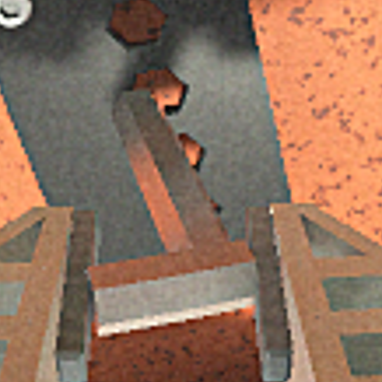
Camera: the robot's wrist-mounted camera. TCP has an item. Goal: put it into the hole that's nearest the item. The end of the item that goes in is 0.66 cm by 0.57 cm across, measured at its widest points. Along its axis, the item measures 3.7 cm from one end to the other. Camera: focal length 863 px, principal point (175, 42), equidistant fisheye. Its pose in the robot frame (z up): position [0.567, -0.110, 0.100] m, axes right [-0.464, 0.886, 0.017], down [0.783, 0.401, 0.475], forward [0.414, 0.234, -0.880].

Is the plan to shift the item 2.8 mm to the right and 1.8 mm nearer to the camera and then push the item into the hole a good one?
No. Tilt the item's rear end 14 degrees to the left and 3 degrees further from the camera, pivoting on its leading end. Roll it 13 degrees anticlockwise, as seen from its rear end. Then make that move, and slide it straight in.
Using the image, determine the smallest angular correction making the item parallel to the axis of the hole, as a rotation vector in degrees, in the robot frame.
[11, 9, 0]
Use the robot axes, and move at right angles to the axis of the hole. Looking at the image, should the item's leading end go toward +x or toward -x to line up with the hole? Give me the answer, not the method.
-x
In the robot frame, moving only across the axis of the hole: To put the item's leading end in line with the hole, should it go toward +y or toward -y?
+y
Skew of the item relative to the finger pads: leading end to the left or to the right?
left
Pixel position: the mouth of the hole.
(158, 93)
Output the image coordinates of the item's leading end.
(135, 108)
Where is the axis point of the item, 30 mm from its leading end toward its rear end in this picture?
(204, 257)
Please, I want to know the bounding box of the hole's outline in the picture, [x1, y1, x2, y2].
[131, 70, 185, 116]
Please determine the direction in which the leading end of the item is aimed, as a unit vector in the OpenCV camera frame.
[-0.26, -0.42, 0.87]
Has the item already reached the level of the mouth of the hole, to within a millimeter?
yes
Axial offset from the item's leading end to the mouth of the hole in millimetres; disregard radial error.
0.9 mm
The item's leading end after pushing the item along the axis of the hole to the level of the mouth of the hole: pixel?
(135, 105)
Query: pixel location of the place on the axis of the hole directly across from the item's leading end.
(158, 97)
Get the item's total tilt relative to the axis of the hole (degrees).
14 degrees
